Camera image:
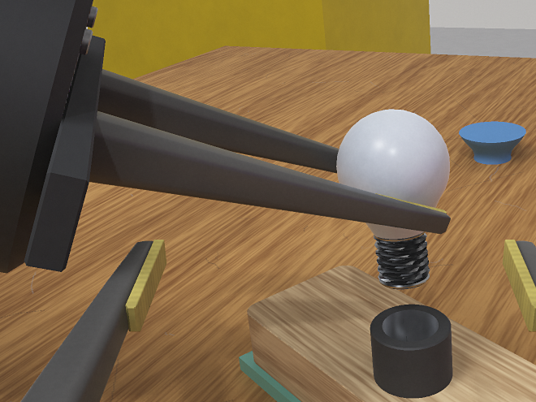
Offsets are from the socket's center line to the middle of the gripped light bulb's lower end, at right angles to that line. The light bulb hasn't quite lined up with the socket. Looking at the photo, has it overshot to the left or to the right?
It has overshot to the left.
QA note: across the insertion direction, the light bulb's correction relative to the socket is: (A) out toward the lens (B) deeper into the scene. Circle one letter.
A
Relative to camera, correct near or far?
Near
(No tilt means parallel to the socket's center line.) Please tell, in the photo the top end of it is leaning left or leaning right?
left
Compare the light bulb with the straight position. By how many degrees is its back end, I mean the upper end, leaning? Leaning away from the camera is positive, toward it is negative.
+7°
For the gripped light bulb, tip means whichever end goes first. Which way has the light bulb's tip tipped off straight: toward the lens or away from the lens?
Toward the lens, by 7°.
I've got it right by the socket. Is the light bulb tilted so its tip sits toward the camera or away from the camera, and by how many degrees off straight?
Tip toward the camera, 7°
